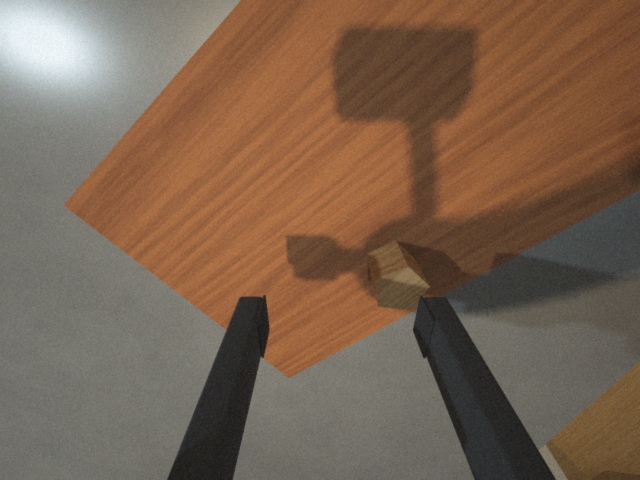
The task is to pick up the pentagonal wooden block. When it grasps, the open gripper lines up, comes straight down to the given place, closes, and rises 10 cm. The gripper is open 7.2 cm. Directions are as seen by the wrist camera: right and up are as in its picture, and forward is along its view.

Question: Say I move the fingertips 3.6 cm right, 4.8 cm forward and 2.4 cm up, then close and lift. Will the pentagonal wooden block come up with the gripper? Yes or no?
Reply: Yes
